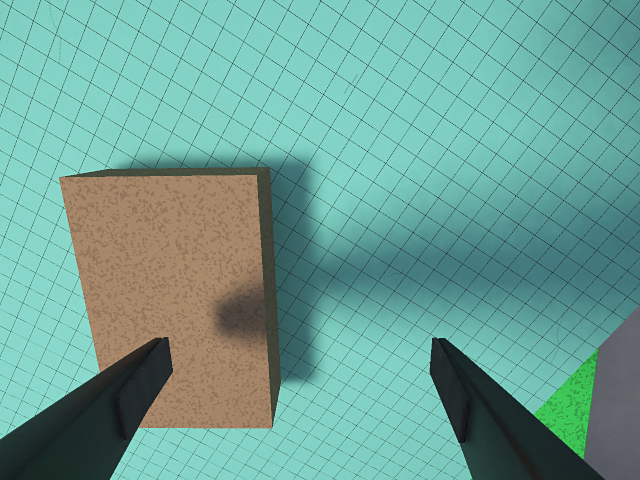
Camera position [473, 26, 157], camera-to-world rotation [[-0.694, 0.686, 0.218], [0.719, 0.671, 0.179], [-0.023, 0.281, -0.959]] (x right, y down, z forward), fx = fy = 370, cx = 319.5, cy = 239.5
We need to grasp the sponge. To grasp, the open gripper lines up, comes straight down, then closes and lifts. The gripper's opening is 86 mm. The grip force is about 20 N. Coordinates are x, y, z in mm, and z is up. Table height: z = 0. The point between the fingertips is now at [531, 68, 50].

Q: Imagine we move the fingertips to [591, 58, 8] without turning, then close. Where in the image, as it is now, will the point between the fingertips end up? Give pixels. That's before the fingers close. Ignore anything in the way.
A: [203, 368]

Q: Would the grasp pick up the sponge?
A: Yes

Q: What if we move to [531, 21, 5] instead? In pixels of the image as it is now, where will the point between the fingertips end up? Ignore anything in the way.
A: [226, 223]

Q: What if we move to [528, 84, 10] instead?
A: [336, 319]

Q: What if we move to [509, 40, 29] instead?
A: [289, 234]

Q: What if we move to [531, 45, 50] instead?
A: [247, 310]

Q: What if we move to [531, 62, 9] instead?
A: [297, 291]

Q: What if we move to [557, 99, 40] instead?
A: [313, 429]
